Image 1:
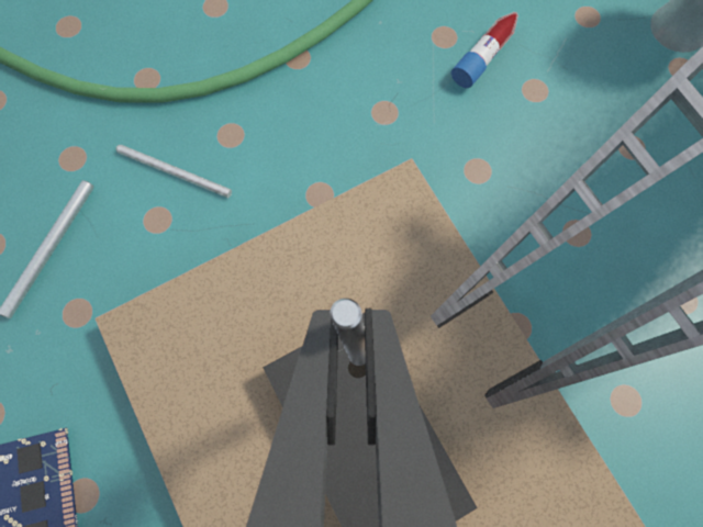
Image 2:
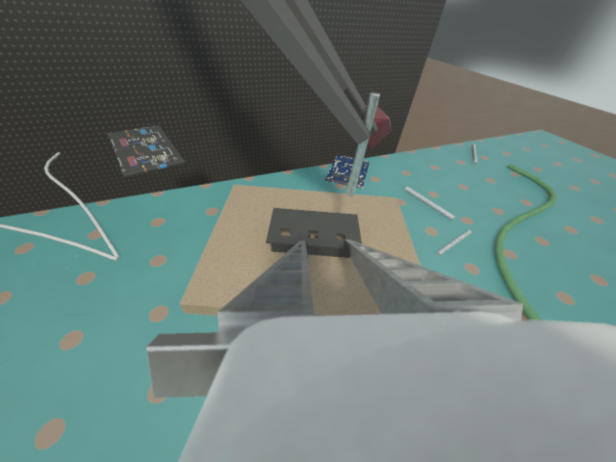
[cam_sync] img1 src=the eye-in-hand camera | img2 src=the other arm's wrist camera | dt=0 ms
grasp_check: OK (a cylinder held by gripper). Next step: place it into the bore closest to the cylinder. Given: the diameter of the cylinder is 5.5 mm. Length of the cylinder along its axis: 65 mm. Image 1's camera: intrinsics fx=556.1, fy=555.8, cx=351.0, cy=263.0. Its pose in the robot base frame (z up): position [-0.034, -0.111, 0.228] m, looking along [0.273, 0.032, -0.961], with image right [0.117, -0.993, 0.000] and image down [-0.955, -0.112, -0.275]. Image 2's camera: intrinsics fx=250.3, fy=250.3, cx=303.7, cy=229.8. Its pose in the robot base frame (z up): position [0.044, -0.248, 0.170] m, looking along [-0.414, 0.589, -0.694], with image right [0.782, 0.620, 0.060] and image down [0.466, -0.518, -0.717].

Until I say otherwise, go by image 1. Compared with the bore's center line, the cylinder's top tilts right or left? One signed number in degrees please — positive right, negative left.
-2.8
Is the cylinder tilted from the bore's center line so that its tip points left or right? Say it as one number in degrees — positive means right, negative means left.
2.8
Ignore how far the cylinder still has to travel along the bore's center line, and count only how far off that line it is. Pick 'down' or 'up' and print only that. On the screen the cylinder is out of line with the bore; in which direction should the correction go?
up
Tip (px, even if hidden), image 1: (358, 356)
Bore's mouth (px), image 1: (358, 367)
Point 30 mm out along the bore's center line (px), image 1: (359, 358)
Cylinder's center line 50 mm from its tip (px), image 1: (350, 327)
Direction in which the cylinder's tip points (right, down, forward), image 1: [0.05, 0.28, 0.96]
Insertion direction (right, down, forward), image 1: [0.00, 0.28, 0.96]
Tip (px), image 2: (349, 194)
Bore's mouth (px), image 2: (341, 236)
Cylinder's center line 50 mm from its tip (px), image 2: (367, 121)
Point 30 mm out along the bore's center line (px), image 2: (347, 207)
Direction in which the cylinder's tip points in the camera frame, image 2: [-0.09, 0.74, 0.66]
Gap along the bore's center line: 0.0412 m
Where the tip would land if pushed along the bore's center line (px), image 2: (340, 235)
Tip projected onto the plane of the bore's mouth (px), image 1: (357, 369)
